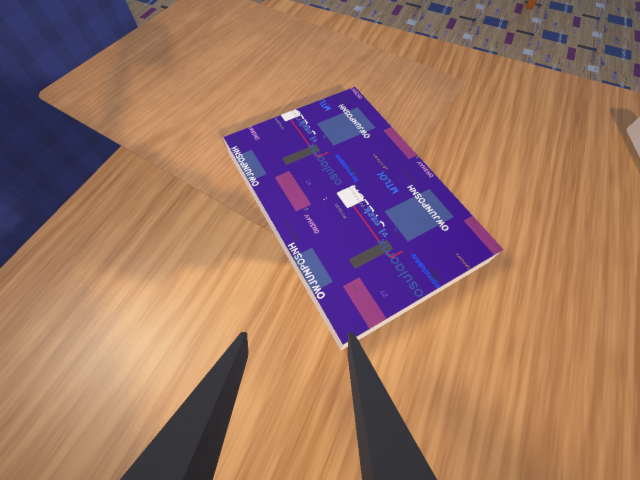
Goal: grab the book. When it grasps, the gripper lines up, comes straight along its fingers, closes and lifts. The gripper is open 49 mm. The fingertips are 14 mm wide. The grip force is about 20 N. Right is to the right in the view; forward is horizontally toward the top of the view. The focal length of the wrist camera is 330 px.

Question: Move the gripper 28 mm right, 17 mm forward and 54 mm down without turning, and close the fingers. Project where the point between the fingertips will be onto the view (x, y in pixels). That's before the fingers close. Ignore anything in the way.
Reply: (345, 331)

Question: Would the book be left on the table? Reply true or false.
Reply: true

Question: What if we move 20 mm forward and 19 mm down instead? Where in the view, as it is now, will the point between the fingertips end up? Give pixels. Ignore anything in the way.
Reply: (300, 312)

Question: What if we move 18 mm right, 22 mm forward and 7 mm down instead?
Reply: (332, 302)

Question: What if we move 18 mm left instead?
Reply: (260, 342)

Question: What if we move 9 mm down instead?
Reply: (298, 345)

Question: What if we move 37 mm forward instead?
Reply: (300, 272)
